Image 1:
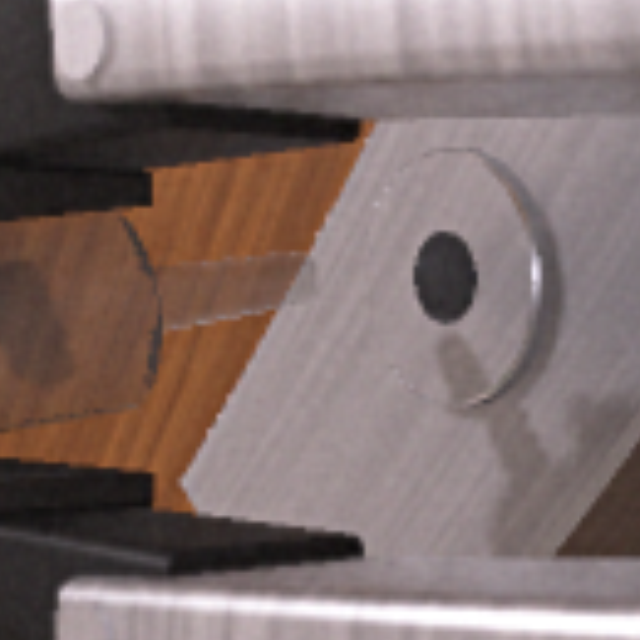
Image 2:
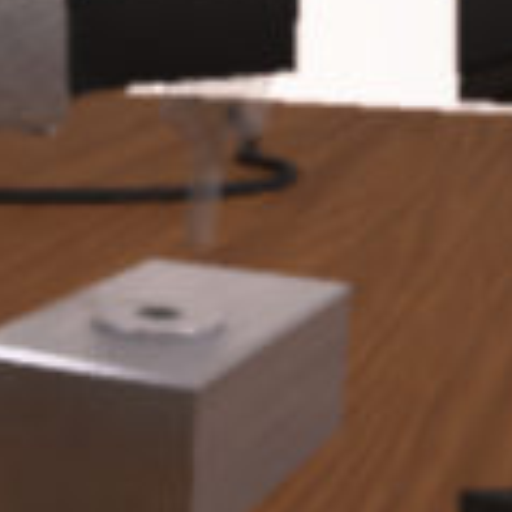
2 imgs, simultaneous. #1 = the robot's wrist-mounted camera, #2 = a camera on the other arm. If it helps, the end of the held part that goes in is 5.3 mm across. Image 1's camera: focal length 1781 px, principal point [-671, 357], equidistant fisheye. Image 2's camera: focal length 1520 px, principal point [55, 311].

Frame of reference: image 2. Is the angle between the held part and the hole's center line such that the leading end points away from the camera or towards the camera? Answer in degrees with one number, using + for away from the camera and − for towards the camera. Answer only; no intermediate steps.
-8

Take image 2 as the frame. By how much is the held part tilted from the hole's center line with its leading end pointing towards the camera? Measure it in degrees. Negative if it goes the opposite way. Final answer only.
8

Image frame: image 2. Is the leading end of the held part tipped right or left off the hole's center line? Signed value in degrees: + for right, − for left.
-5

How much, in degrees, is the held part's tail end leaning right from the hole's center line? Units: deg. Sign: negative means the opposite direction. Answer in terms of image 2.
5

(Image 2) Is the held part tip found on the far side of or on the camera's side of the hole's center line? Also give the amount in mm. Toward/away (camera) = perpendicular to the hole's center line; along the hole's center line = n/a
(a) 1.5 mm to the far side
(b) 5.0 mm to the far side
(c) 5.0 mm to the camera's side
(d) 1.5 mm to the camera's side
a

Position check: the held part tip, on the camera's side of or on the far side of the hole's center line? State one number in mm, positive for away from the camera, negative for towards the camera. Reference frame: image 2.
1.5

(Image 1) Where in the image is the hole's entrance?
[444, 277]

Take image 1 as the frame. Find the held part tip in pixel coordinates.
[304, 276]

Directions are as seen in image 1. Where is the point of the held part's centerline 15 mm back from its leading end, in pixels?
[155, 300]

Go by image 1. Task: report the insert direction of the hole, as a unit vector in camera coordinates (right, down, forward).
[0.98, -0.05, 0.17]

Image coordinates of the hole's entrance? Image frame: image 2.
[159, 313]

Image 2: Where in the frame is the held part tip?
[198, 245]

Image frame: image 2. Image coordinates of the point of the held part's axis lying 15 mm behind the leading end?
[209, 152]

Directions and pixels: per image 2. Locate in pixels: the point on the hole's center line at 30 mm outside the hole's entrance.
[164, 129]

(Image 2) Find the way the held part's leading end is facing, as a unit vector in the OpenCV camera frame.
[-0.10, 0.99, 0.13]

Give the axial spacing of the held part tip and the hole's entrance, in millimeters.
11.2

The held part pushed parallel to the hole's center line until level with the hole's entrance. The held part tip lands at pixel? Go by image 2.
[195, 312]

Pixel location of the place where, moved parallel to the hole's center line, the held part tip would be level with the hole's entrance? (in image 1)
[396, 273]
